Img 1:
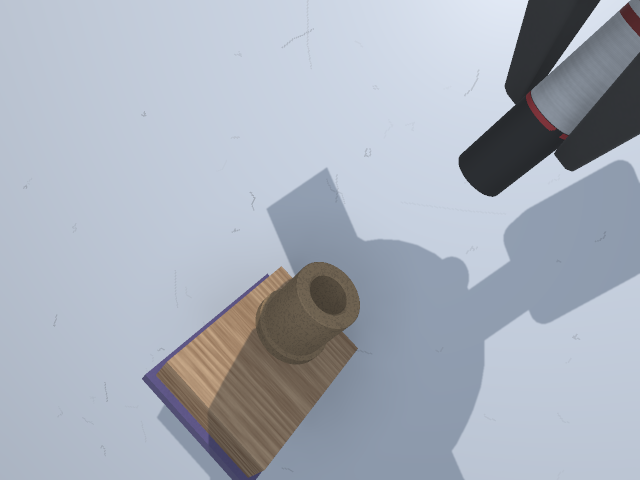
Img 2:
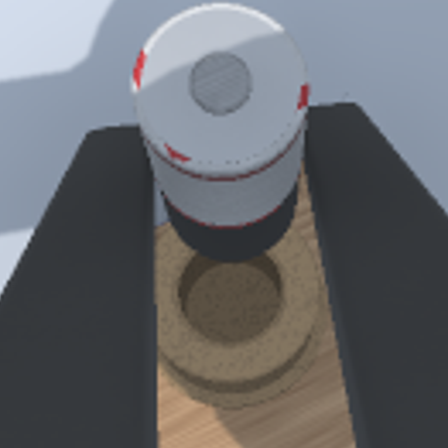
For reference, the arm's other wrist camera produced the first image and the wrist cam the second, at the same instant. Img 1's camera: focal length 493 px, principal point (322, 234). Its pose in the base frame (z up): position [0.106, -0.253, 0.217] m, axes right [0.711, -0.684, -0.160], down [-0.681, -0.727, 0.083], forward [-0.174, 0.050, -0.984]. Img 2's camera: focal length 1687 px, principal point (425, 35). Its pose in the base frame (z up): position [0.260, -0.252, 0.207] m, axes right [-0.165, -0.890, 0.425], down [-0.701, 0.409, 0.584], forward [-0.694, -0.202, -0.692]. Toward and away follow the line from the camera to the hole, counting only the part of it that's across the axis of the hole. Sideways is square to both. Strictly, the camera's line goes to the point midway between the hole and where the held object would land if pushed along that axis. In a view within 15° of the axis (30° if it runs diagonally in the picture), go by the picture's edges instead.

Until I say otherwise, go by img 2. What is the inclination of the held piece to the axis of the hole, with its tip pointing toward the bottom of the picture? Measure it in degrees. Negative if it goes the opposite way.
0

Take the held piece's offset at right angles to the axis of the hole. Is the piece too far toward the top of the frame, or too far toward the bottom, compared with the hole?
Too far toward the top

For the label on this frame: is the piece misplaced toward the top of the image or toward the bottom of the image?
Top
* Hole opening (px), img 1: (329, 293)
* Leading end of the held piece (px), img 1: (477, 175)
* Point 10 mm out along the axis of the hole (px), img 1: (344, 280)
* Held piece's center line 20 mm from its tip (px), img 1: (539, 123)
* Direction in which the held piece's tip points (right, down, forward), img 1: [-0.51, 0.53, 0.68]
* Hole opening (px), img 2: (230, 290)
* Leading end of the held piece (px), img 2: (231, 197)
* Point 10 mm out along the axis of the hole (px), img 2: (229, 281)
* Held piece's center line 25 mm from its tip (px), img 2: (227, 149)
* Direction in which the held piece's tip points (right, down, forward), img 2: [-0.09, 0.27, 0.96]
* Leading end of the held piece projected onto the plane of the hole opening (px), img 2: (240, 284)
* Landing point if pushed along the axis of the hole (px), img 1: (333, 296)
